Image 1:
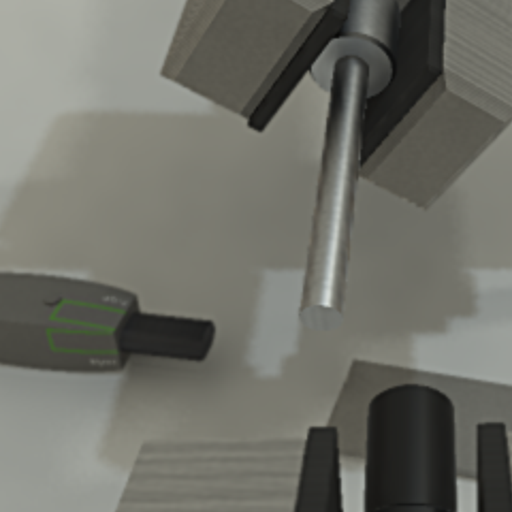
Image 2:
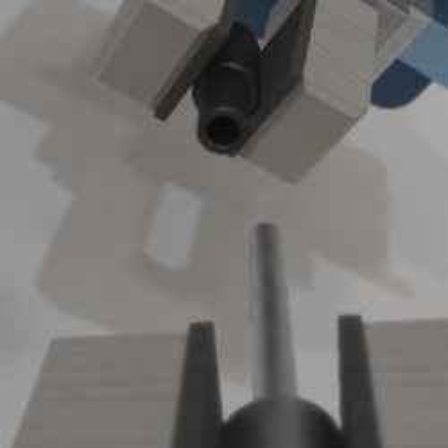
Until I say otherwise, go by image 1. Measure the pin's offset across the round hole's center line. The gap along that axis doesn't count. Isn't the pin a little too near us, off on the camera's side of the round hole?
No

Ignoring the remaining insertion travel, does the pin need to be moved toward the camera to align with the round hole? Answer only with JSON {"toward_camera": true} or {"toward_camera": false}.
{"toward_camera": true}

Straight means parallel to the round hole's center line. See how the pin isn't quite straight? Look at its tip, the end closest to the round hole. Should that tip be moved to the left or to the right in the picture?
Right

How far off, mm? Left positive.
9.2 mm

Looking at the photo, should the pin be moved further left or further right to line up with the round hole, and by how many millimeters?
Further right, 9.2 mm

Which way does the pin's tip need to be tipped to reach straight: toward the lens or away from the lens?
Toward the lens, by 6°.
